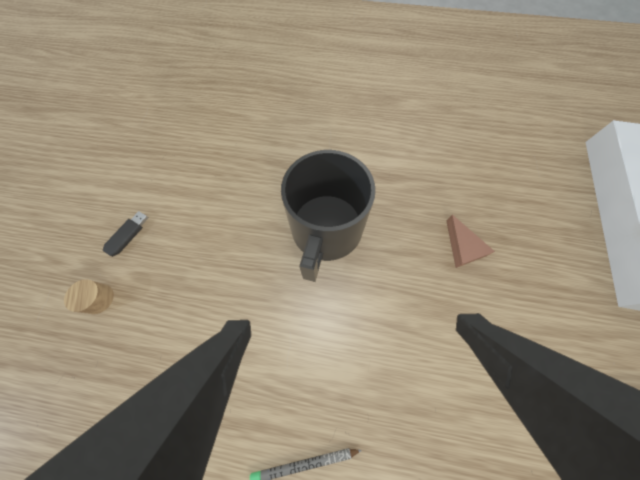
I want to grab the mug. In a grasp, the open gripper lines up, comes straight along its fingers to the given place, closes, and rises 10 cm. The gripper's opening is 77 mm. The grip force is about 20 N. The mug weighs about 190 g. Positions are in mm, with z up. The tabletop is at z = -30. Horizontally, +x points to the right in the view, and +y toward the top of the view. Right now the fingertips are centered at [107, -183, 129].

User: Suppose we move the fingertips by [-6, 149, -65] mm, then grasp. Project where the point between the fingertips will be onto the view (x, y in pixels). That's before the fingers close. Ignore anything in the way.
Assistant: [329, 137]

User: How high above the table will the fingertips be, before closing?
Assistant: 94 mm

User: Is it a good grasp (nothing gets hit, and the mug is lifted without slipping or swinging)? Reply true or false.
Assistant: false

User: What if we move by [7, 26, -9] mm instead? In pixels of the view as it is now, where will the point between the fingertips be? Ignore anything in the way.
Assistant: [365, 264]

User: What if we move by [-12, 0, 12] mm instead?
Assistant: [320, 322]
